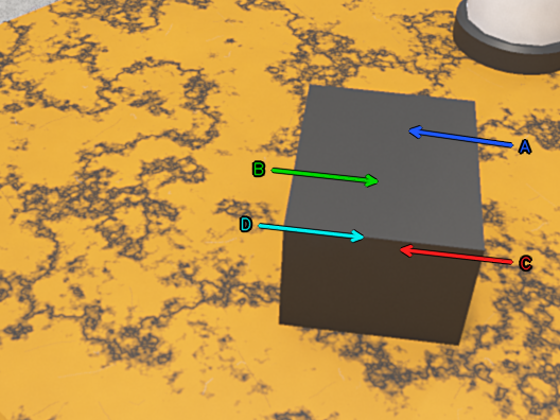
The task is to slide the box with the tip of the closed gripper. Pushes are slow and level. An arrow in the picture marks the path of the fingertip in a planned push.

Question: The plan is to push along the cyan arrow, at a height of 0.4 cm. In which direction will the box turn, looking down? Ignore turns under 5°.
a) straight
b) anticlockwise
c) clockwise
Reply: c
